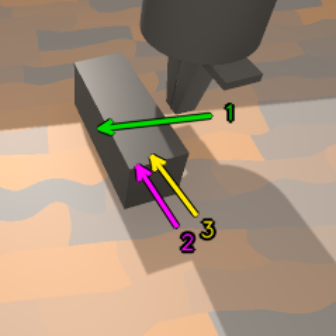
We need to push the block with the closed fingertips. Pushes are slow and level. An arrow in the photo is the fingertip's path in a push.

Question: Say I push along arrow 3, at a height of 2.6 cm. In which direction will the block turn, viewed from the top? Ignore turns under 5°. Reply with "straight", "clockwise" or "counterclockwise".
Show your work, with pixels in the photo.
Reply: The push goes from [195, 214] to [152, 157].
In the photo, it goes mostly up.
The center of mass is at [122, 124]. Projected to the push's height, it's at [123, 118].
The push's line passes through the center of mass.
Pushing up, through the center of mass, slides it with almost no turn.
Answer: straight
